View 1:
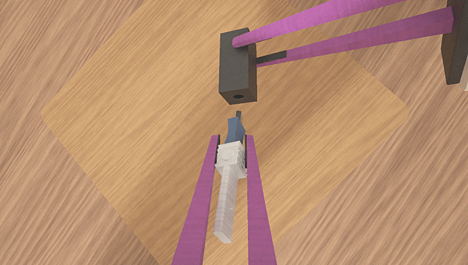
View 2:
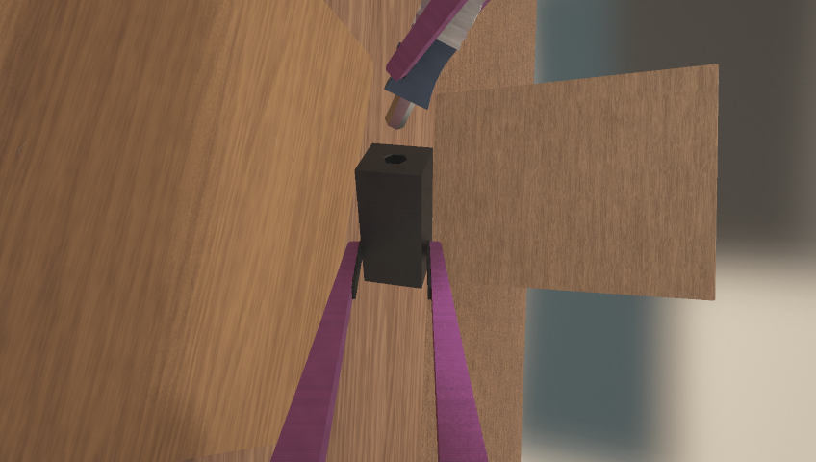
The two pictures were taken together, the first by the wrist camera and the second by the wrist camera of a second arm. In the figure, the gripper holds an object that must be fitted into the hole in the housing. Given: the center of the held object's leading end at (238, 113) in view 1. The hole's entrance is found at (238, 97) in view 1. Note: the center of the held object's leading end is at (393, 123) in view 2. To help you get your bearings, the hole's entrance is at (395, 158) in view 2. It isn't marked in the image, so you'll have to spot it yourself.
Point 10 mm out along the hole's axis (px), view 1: (238, 113)
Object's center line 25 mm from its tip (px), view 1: (233, 148)
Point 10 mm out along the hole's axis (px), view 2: (394, 123)
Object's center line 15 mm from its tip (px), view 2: (417, 73)
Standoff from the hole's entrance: 10.0 mm
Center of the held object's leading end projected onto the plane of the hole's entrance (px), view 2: (395, 158)
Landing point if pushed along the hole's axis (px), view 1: (238, 97)

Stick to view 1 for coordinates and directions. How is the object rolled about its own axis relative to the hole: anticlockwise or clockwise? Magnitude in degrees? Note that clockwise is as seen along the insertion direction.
5.0 deg anticlockwise

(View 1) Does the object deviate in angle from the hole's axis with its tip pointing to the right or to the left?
Right

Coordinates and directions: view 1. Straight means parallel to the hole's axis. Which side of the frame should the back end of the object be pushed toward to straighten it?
Right

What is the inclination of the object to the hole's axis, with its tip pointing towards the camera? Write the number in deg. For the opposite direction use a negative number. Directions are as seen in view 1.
-25.5

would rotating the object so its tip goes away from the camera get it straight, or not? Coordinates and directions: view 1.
no

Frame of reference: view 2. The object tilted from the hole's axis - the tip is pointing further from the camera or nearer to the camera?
Further

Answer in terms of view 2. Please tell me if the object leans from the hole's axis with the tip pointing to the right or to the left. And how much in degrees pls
23.8 deg left
